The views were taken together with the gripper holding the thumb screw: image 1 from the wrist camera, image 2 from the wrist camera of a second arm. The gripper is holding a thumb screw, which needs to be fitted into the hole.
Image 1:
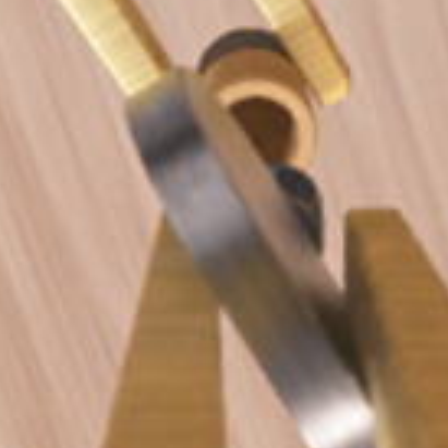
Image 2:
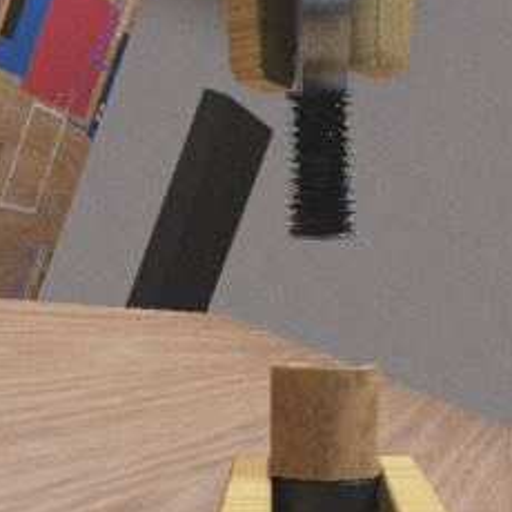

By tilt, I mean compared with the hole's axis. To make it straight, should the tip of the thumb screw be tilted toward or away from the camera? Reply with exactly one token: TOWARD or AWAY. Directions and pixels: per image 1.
TOWARD
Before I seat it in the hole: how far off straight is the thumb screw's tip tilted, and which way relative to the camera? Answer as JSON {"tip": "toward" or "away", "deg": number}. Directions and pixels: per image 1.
{"tip": "away", "deg": 10}
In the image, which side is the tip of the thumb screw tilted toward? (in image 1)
Right
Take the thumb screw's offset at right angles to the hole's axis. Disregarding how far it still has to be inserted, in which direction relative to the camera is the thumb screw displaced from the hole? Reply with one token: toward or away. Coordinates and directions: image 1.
away
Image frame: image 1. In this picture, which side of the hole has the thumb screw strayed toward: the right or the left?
It has strayed toward the right.
